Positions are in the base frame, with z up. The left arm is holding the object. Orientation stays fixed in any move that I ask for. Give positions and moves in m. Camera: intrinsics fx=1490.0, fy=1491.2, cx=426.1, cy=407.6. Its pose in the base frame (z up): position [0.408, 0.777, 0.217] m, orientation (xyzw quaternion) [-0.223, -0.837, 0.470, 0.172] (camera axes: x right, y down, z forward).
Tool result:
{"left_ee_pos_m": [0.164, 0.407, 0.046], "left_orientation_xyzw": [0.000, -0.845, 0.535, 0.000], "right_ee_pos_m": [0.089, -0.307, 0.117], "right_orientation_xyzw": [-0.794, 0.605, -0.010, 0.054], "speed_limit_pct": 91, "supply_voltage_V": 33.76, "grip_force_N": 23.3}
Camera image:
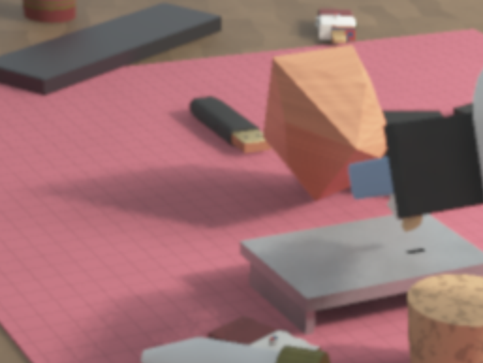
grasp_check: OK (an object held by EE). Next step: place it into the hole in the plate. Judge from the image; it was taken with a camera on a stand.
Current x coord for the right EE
0.089 m
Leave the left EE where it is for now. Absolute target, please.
[0.164, 0.407, 0.046]
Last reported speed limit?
91%
